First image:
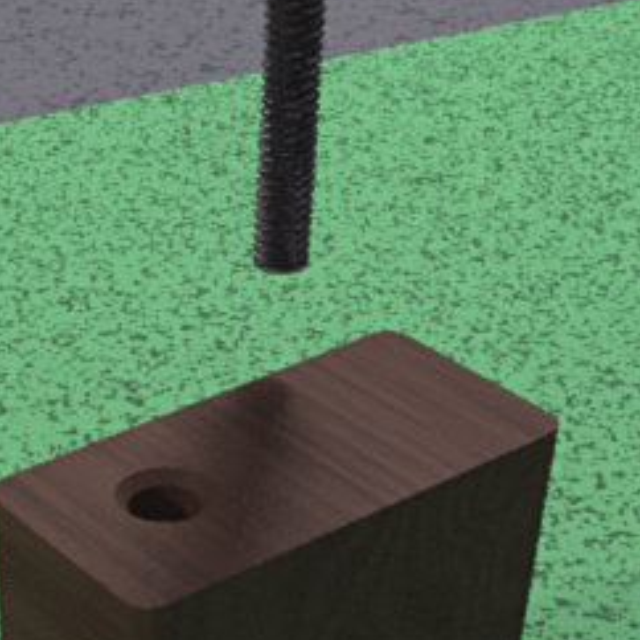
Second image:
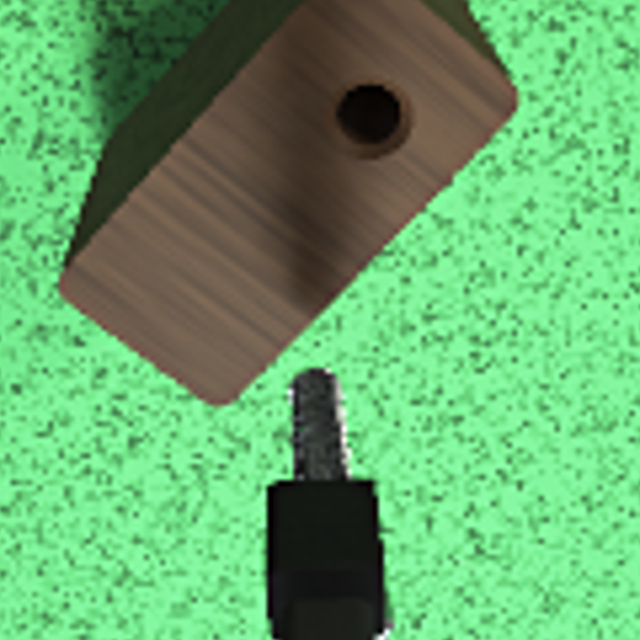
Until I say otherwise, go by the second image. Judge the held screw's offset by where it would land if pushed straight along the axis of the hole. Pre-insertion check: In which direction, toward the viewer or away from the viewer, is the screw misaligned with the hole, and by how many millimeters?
Away from the viewer, 35.2 mm

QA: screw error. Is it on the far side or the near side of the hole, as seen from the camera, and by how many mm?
Far side, 35.2 mm

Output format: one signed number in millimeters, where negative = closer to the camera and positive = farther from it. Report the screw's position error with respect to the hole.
35.2

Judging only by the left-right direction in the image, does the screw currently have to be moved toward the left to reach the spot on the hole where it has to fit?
No

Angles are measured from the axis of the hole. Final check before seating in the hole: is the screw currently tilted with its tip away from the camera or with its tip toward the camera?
It is tilted with its tip 6° toward the camera.

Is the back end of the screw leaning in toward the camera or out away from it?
away
